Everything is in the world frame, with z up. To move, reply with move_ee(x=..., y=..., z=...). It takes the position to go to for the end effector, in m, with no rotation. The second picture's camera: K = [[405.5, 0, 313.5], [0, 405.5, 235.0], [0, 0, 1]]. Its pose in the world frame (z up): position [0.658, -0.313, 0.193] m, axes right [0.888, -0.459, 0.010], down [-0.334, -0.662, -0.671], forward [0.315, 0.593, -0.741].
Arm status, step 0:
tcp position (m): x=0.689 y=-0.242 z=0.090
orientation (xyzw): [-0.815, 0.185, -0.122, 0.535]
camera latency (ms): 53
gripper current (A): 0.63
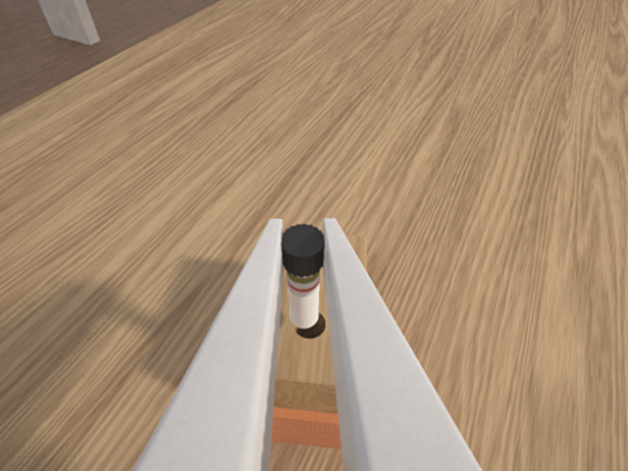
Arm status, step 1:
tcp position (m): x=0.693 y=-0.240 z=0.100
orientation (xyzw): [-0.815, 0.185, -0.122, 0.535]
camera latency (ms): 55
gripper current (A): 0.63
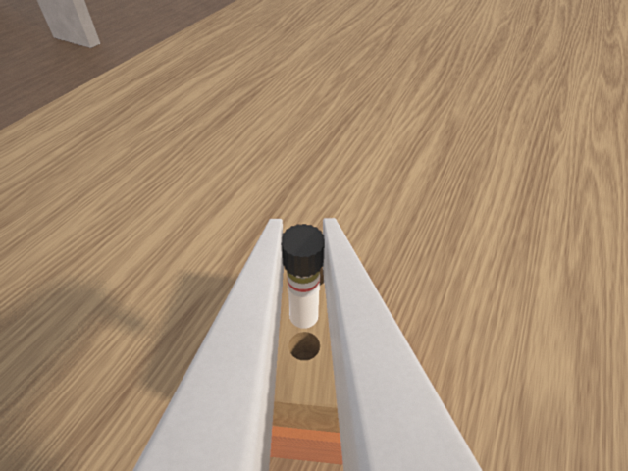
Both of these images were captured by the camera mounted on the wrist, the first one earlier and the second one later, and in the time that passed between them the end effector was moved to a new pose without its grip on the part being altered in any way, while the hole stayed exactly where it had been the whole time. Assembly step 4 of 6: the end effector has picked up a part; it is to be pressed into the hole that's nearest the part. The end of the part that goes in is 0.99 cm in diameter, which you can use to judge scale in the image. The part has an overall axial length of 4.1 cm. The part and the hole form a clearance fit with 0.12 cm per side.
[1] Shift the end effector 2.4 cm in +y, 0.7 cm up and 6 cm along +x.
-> move_ee(x=0.753, y=-0.216, z=0.107)
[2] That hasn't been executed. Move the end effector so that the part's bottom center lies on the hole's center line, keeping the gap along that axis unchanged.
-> move_ee(x=0.693, y=-0.240, z=0.100)
